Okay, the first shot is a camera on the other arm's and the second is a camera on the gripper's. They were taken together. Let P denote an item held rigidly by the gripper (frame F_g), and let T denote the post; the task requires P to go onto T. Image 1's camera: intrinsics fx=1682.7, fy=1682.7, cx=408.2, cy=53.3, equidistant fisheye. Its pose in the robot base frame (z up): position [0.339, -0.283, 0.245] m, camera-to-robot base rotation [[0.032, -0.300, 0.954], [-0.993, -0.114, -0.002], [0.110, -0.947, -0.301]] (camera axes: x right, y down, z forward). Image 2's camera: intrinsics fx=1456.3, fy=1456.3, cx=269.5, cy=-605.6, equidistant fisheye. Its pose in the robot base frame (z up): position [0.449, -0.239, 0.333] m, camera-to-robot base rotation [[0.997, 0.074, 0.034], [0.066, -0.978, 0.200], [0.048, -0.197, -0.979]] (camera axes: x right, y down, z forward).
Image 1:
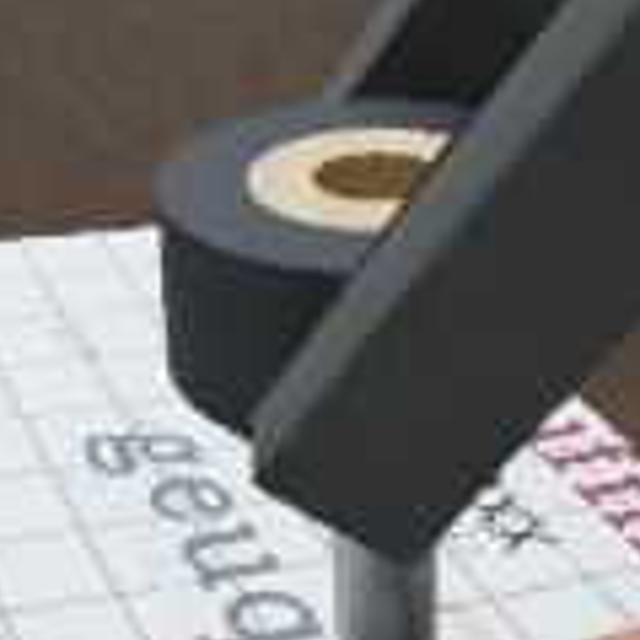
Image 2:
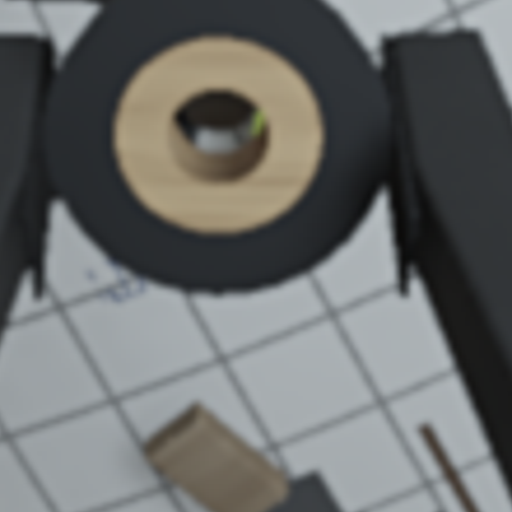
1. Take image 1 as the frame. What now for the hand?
It's lined up and straight, so guide it straight on.
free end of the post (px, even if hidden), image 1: (384, 472)
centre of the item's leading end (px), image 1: (378, 358)
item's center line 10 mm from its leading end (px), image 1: (377, 240)
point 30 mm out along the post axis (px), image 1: (380, 119)
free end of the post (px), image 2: (218, 95)
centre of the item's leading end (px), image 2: (218, 108)
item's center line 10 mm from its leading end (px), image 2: (218, 126)
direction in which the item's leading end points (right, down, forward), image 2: [-0.04, 0.30, 0.95]
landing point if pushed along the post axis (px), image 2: (217, 91)
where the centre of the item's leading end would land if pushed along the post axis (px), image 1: (379, 473)
